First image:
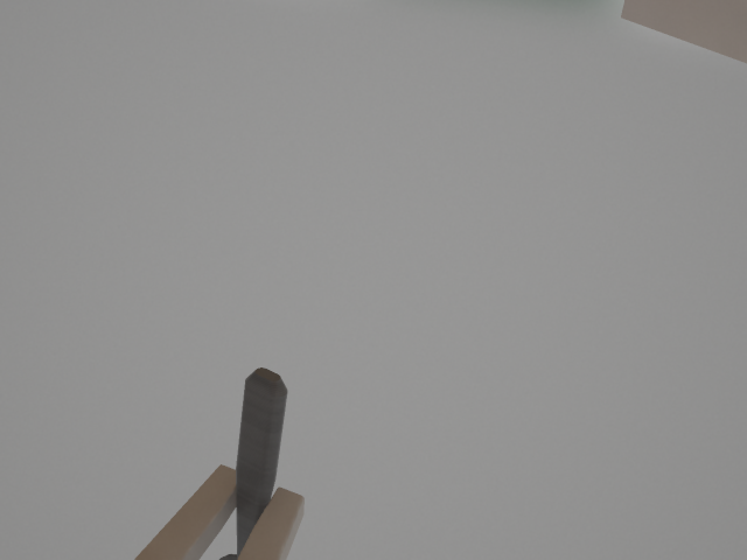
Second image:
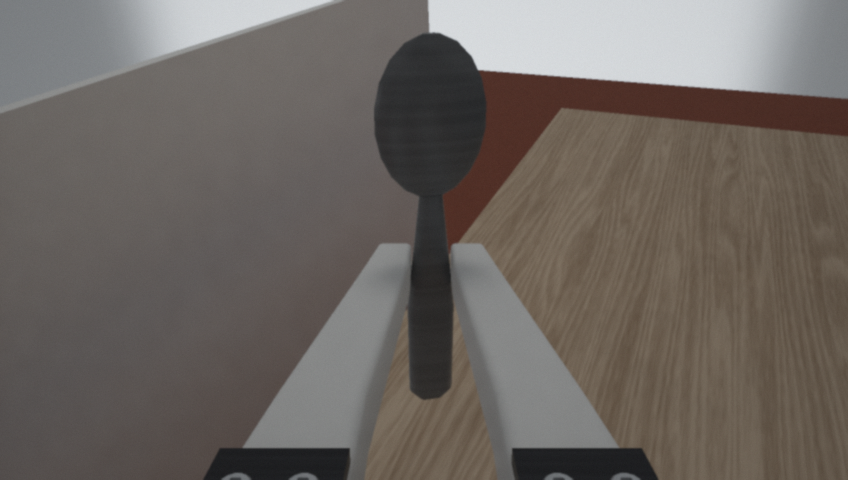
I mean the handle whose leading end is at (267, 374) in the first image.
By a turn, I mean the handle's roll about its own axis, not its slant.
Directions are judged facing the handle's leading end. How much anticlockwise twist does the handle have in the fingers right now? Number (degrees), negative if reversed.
-9.8
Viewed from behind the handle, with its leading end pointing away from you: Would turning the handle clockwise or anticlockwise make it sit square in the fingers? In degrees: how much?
clockwise, 9.8°
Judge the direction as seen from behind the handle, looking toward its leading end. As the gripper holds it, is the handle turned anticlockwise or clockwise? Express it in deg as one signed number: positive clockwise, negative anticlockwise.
-9.8
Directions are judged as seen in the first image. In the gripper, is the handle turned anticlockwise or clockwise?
clockwise
